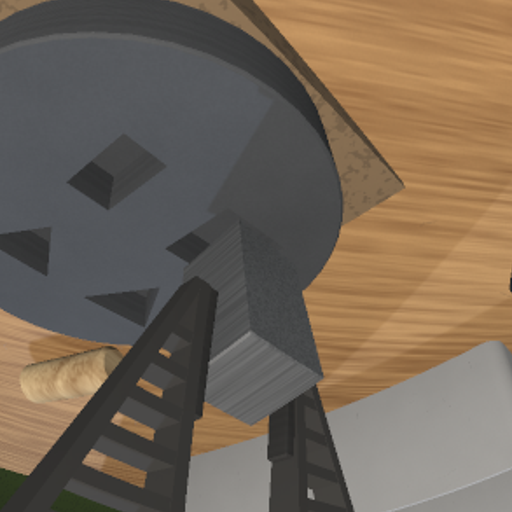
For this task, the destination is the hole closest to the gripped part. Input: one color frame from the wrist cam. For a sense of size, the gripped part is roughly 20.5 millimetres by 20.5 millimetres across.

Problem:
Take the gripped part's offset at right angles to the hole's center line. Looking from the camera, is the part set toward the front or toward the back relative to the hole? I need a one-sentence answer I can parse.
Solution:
It is set toward the front.

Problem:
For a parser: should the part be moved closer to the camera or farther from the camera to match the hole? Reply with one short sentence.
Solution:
It should be moved farther from the camera.

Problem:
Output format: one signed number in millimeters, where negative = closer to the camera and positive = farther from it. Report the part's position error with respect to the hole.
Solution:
-5.5

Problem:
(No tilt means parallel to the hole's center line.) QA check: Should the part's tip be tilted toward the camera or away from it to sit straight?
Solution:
The tip should be tilted 18° toward the camera.

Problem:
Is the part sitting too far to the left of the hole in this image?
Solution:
No
